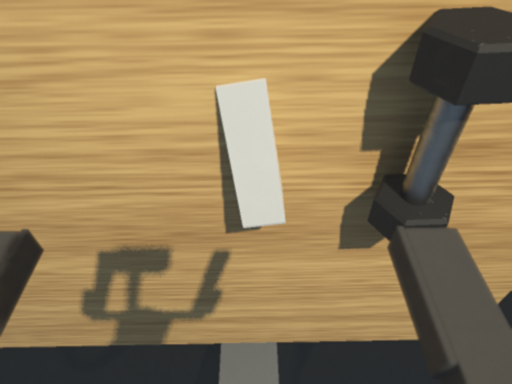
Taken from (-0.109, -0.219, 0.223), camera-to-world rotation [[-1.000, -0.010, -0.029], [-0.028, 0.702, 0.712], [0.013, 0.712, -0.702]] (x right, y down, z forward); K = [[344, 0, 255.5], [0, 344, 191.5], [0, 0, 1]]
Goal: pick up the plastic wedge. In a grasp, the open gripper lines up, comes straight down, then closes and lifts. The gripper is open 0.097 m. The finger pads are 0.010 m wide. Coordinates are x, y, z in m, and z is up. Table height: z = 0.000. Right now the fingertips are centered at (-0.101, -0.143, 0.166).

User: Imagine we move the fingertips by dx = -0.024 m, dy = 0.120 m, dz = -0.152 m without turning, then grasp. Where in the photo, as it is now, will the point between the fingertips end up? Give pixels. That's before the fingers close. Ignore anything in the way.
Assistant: (264, 178)

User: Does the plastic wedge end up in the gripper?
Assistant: Yes.

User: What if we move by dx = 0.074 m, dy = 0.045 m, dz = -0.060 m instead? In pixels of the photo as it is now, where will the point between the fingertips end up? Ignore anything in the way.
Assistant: (75, 192)

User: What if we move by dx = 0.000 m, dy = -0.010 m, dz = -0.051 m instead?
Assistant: (223, 106)

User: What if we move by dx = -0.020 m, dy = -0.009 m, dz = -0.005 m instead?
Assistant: (289, 201)

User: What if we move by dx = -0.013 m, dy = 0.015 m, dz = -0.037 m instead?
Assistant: (258, 183)

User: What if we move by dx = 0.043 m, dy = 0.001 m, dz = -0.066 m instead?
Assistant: (120, 107)

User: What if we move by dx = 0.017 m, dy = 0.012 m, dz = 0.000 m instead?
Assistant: (159, 262)

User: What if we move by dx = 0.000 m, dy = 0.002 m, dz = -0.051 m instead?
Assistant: (225, 133)
